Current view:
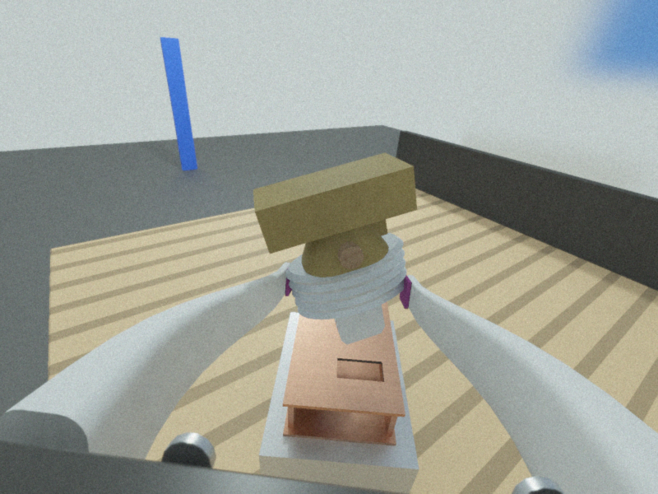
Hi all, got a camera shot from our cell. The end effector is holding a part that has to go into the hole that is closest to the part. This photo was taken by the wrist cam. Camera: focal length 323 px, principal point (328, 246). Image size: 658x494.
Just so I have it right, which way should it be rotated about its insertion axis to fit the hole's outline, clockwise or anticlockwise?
Clockwise
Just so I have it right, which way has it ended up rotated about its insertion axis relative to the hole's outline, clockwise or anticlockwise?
Anticlockwise
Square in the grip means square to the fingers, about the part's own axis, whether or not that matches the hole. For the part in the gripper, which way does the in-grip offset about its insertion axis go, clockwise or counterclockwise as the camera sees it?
counterclockwise
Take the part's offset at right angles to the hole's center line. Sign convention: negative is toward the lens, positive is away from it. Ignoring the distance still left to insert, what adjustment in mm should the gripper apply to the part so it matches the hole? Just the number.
2
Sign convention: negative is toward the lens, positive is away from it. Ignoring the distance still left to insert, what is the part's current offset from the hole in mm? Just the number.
-2
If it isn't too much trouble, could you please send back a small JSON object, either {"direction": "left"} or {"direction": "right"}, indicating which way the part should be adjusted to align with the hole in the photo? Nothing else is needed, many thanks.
{"direction": "right"}
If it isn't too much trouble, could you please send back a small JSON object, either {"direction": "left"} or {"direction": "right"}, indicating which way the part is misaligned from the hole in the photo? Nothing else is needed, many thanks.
{"direction": "left"}
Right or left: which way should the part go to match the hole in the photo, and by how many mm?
Right, 2 mm
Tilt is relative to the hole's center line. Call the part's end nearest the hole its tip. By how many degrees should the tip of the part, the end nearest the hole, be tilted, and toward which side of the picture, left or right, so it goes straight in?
15.7° to the left
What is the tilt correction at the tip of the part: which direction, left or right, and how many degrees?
Left, 15.7°
